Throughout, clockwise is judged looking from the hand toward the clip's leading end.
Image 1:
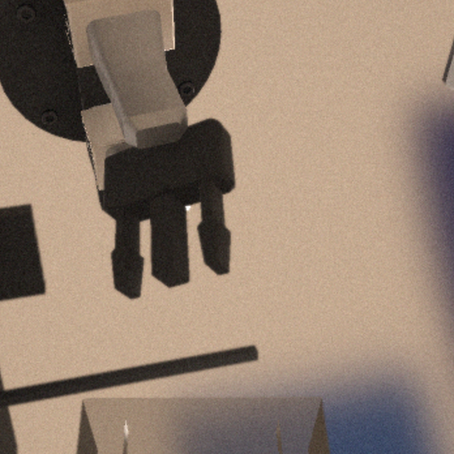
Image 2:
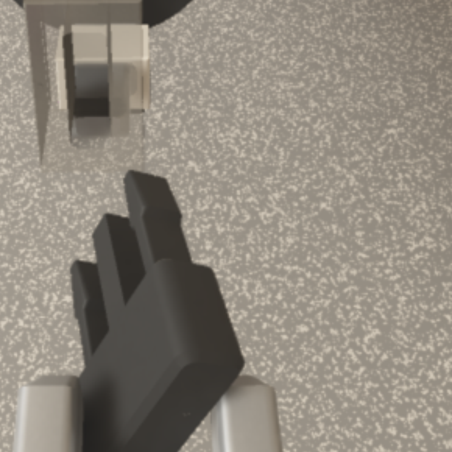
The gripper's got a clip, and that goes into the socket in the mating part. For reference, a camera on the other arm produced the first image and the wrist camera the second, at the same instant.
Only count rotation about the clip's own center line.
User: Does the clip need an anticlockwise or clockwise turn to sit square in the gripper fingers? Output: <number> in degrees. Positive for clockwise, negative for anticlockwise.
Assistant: -27
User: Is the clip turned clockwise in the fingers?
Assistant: yes
